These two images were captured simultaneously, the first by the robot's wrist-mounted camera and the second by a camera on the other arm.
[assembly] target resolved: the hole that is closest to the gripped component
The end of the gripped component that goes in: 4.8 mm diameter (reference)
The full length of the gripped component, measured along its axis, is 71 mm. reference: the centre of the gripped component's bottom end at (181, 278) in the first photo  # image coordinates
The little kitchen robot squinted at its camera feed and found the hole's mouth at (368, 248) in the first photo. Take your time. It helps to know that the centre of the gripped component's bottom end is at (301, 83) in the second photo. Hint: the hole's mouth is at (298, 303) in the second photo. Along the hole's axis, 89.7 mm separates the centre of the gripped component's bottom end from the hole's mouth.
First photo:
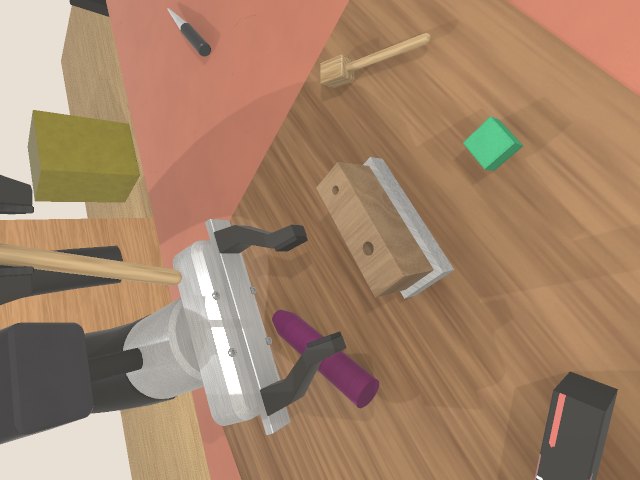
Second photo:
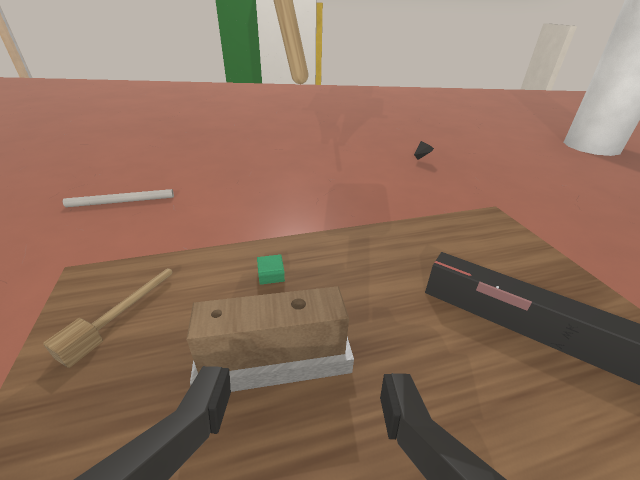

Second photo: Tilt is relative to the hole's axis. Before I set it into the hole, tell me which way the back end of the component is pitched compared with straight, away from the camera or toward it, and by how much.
Away from the camera by 7°

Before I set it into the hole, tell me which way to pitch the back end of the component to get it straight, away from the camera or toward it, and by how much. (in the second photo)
Toward the camera by 7°

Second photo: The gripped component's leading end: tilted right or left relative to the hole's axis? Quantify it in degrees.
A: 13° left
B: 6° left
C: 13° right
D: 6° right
C

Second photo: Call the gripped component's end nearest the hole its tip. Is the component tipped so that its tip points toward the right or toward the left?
Its tip points toward the right.
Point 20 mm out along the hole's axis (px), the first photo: (338, 251)
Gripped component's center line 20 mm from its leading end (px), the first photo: (108, 268)
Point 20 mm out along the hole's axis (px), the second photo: (297, 269)
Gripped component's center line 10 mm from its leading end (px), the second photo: (292, 43)
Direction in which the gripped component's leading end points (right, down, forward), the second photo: [0.22, 0.85, 0.49]
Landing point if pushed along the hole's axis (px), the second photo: (304, 304)
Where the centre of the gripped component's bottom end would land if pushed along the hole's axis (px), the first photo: (369, 254)
